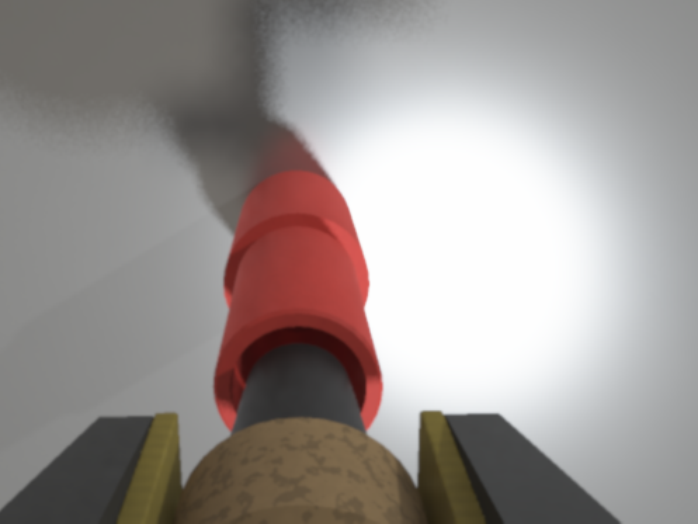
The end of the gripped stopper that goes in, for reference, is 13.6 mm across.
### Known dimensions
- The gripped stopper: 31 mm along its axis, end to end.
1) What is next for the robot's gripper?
It's lined up and straight, so slide it straight in.

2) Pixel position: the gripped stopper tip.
[298, 391]

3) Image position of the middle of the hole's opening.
[298, 389]

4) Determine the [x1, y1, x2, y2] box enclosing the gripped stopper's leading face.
[246, 343, 350, 437]

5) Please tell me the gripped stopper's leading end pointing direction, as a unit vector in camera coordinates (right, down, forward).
[0.01, -0.22, 0.97]

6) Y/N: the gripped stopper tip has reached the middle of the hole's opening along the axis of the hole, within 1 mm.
yes

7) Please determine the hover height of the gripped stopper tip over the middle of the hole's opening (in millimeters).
0.4 mm

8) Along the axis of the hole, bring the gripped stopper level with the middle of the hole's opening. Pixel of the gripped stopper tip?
[298, 389]
